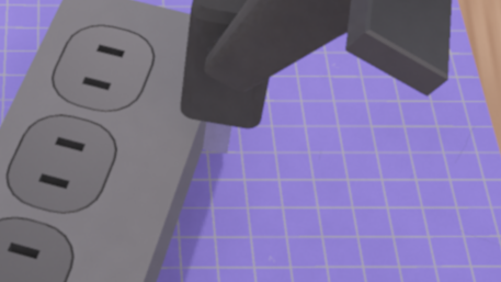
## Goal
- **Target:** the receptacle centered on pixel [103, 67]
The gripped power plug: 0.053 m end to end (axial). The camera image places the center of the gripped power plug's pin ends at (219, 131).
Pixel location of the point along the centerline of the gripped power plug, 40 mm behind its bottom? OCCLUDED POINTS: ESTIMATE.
(236, 20)
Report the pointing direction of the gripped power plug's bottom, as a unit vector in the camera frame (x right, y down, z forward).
[-0.04, 0.60, 0.80]
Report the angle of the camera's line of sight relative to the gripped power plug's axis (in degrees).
40°
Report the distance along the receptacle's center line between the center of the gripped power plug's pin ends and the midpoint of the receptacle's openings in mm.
6.3 mm
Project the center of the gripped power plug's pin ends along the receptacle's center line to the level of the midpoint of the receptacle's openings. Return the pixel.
(216, 147)
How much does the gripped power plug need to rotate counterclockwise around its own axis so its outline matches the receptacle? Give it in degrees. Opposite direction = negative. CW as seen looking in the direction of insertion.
-6
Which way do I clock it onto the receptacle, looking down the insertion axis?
Clockwise
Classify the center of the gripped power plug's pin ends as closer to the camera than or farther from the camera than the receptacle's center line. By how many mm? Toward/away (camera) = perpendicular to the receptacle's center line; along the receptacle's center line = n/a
Closer, 24.5 mm
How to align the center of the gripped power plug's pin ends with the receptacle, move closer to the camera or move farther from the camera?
Farther
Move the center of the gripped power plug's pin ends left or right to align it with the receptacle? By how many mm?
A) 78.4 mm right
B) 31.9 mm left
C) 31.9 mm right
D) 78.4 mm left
B
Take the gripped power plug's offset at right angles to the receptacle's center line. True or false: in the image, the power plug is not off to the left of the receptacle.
True
